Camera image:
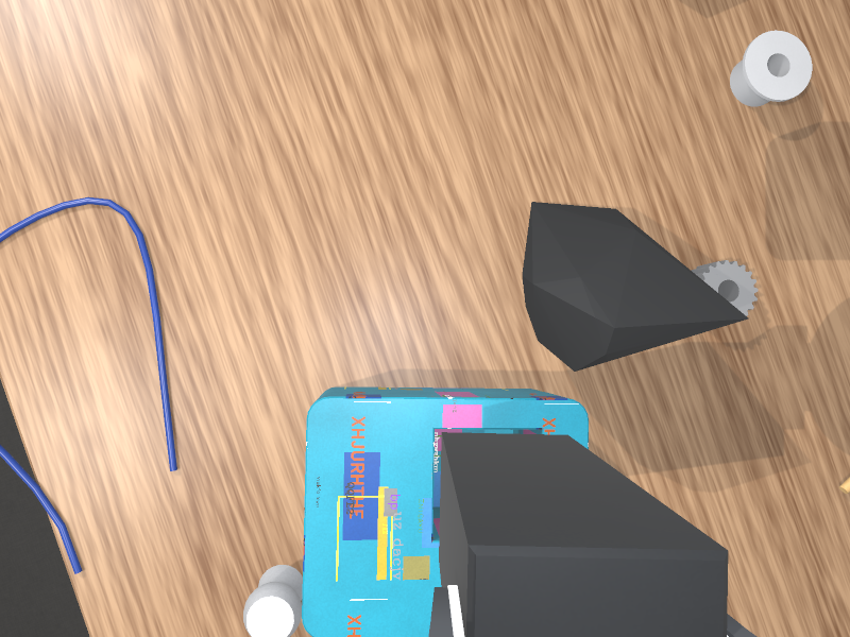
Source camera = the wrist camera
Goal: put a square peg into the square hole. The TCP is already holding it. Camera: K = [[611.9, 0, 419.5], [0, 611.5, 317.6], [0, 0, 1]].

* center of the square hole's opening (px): (488, 484)
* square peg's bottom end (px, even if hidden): (503, 496)
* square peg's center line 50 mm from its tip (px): (531, 552)
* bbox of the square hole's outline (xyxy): [433, 429, 543, 541]
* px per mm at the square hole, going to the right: 2.6
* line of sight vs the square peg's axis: 17 deg
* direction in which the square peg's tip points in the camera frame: [-0.01, 0.01, 1.00]
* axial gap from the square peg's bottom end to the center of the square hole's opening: 32 mm
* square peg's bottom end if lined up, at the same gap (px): (507, 507)
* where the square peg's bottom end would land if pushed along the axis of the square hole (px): (484, 475)
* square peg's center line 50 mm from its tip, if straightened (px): (547, 545)

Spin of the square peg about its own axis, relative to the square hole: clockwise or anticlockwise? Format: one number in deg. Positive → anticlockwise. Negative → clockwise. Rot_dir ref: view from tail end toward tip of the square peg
0

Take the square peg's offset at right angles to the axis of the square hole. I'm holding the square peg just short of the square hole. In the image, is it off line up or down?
up

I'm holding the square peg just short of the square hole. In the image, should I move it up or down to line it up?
down

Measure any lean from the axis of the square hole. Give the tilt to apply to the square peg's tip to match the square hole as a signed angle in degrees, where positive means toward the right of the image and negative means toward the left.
-4°

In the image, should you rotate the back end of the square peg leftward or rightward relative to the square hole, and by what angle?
Rightward, 4°

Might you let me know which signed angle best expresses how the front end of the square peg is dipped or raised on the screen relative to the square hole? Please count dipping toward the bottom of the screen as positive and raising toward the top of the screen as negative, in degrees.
-2°

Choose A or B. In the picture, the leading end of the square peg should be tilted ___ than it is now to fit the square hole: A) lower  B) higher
A
